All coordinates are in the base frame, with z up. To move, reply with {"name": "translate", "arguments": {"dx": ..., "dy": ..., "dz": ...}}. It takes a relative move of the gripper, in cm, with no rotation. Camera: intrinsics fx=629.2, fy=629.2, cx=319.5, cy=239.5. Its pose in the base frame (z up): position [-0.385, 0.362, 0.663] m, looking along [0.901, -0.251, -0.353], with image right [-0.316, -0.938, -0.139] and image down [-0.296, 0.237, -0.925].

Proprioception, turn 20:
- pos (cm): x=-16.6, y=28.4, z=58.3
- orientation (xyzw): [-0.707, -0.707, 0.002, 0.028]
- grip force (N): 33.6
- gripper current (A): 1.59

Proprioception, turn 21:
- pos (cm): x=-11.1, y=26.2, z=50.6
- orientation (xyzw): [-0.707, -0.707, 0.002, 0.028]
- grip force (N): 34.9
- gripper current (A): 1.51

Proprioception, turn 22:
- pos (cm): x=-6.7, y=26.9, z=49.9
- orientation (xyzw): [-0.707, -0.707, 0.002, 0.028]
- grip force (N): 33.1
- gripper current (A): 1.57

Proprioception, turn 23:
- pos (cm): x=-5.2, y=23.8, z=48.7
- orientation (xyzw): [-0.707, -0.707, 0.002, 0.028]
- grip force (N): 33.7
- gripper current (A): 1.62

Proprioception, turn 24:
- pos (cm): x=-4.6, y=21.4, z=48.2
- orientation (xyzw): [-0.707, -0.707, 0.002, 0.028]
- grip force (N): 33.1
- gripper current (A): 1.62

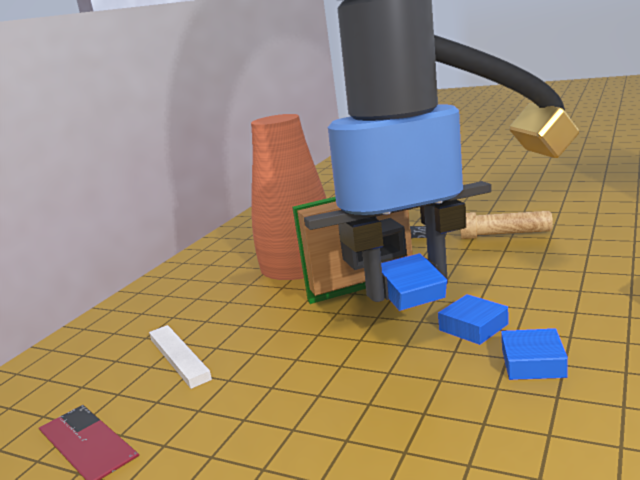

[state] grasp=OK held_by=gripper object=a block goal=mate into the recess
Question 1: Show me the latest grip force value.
33.1 N

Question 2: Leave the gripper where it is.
{"name": "translate", "arguments": {"dx": 0.0, "dy": 0.0, "dz": 0.0}}

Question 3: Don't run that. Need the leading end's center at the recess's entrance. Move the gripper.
{"name": "translate", "arguments": {"dx": 4.5, "dy": -0.7, "dz": -0.3}}
